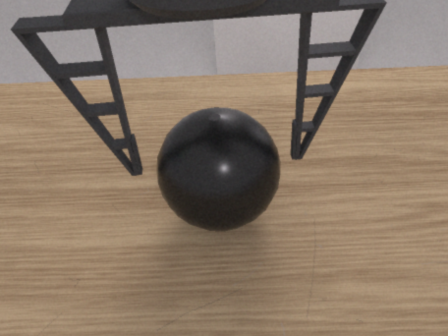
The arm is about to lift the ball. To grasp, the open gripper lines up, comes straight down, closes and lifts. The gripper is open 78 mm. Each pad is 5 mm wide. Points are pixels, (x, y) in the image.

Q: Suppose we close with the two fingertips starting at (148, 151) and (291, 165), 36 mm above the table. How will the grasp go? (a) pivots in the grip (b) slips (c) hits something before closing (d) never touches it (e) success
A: e
